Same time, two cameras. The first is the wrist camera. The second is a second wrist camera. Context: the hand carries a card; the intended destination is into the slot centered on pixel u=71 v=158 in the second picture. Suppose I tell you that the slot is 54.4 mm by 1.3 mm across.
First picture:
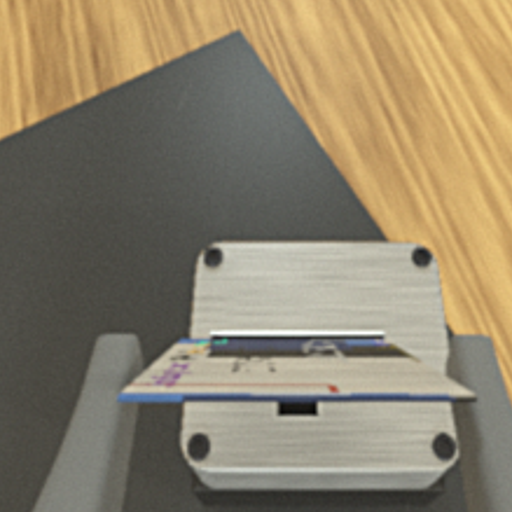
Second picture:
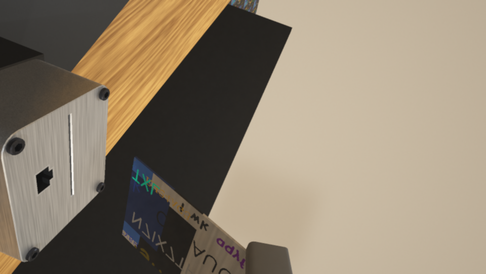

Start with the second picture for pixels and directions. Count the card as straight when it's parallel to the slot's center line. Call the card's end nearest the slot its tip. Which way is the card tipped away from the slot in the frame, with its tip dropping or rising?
rising
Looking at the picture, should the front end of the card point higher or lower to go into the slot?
lower
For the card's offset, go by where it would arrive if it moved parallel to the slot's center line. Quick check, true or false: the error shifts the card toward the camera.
True
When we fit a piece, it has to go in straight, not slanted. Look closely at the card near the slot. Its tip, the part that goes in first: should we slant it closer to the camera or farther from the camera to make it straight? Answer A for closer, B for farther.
A
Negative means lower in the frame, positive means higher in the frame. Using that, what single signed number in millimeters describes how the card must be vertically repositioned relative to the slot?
+7 mm
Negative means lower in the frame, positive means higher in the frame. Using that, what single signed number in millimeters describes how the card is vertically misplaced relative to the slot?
-7 mm
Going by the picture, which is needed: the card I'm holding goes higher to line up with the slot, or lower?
higher
